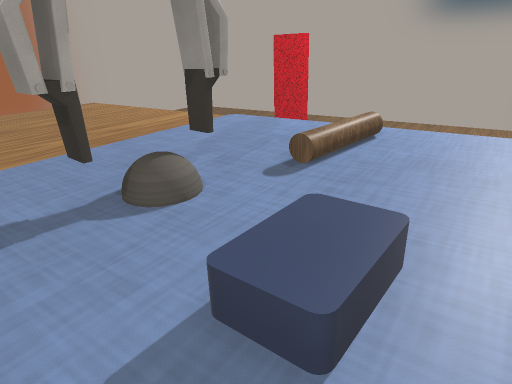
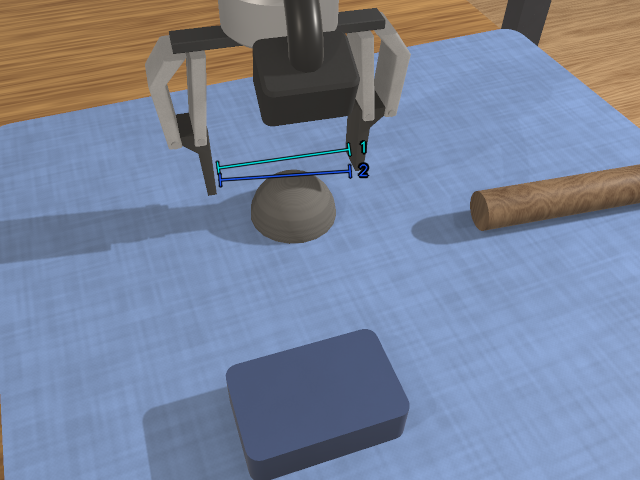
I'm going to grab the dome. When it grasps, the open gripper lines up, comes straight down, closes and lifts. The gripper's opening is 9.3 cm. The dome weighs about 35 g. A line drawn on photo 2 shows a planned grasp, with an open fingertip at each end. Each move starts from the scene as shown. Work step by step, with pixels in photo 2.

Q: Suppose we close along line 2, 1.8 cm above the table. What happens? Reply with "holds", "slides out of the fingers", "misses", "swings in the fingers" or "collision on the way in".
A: Open fingertips: (220, 179) and (350, 171)
Way in: clear.
The fingers overlap it by 1.1 cm from their tips.
They meet a corner or a slope.
That's too steep for friction to hold.
Answer: slides out of the fingers

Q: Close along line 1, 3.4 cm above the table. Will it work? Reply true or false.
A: Open fingertips: (218, 168) and (349, 149)
Way in: clear.
Between the pads: nothing. They close 0.4 cm short of it.
Answer: false
